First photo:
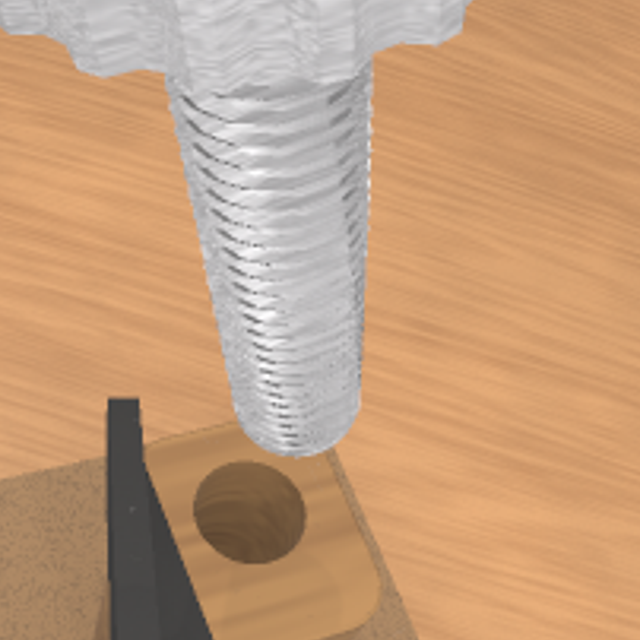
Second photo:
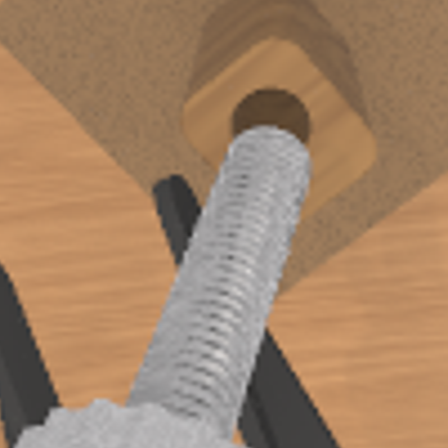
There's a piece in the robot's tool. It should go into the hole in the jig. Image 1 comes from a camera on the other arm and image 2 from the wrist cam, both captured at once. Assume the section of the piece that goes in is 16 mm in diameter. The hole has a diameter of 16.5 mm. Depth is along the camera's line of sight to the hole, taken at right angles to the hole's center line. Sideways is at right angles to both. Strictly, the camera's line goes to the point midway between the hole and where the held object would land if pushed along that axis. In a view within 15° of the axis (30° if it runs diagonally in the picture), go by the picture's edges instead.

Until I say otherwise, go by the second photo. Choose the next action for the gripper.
Swing the piece's tail end 11° to the right and 13° toward the viewer, pivoting on its tip. Move the piece 2 mm away from the viewer. Then guide it straight in.
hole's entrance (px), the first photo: (250, 511)
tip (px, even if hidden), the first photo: (296, 400)
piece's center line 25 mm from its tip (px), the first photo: (289, 303)
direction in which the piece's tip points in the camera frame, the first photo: [0.20, 0.45, 0.87]
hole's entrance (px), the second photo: (270, 126)
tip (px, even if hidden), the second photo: (270, 162)
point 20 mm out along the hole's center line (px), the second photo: (270, 157)
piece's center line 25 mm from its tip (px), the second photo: (241, 242)
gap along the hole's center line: 27 mm
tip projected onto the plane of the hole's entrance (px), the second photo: (269, 118)
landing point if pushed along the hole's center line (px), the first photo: (253, 501)
